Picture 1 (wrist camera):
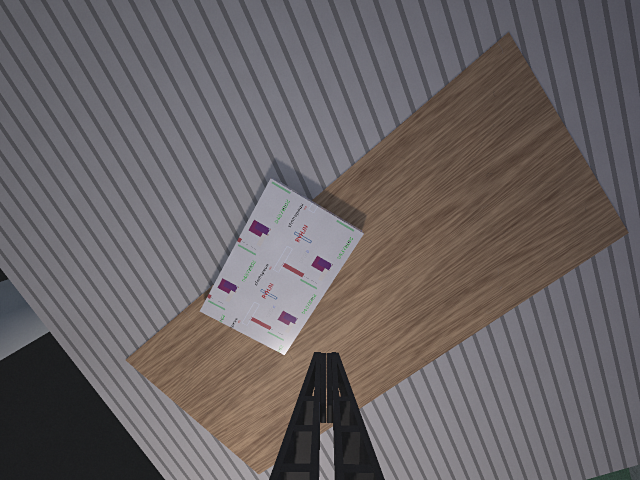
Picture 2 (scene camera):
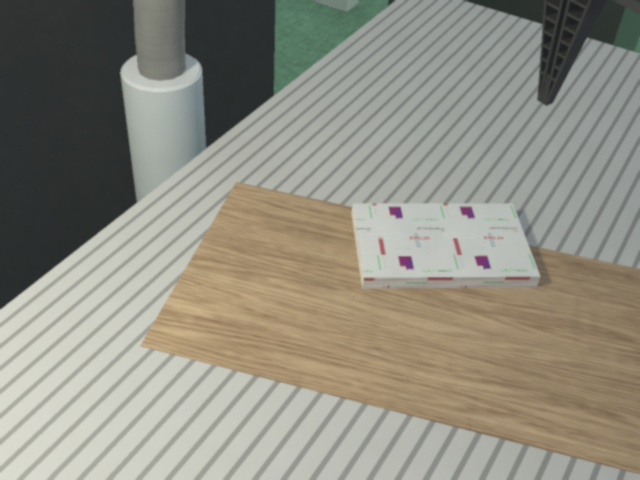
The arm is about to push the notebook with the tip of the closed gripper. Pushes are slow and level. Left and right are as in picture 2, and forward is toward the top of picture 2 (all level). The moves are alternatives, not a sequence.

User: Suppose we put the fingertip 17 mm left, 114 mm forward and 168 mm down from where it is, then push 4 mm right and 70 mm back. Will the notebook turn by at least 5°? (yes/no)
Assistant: yes

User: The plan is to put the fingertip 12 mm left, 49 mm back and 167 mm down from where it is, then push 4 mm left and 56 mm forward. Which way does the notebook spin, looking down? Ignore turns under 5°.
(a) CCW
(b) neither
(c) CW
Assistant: a

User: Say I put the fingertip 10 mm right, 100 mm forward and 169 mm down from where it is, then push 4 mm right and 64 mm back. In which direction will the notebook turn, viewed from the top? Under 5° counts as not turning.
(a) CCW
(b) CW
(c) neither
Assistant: b

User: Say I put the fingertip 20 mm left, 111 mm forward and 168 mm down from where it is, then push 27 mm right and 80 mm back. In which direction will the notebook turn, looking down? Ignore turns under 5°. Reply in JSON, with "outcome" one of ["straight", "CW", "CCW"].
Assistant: {"outcome": "CW"}

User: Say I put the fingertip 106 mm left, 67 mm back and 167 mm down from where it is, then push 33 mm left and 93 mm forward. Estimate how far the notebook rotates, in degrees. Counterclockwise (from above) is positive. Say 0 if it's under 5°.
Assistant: -30

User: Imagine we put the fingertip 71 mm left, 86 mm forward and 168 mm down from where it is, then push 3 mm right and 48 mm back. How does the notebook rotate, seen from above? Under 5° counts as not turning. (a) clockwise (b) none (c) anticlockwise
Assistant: c

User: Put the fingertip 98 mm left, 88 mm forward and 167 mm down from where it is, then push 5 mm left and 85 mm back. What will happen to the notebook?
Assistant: It slides, and turns counterclockwise by about 35° (seen from above).

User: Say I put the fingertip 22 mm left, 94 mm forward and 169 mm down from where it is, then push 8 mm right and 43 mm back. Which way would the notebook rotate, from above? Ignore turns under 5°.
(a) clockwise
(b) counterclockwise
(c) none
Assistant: a

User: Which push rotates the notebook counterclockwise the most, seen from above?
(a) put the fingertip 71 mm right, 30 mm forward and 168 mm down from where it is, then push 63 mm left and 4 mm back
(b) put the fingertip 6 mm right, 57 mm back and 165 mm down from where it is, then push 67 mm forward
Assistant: (b)
